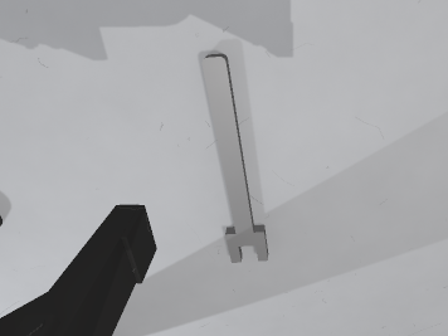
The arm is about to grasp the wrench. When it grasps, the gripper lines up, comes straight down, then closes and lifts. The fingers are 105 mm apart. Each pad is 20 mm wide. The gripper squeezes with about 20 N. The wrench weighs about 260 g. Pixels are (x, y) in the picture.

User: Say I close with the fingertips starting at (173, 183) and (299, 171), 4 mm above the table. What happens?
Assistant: It's held firmly, and lifts cleanly.
